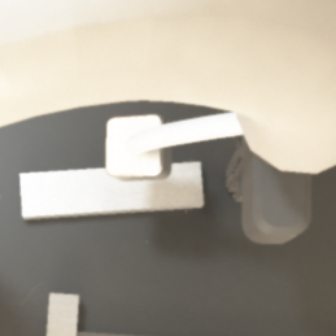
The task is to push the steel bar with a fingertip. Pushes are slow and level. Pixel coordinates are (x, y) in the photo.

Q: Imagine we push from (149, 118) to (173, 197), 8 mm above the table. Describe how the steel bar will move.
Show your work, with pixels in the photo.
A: In the photo, it goes mostly down.
The center of mass is at (111, 190).
The push's line passes right of the center of mass.
Pushing down, right of the center of mass, turns it clockwise.
Answer: It slides, and turns clockwise by about 25° (seen from above).
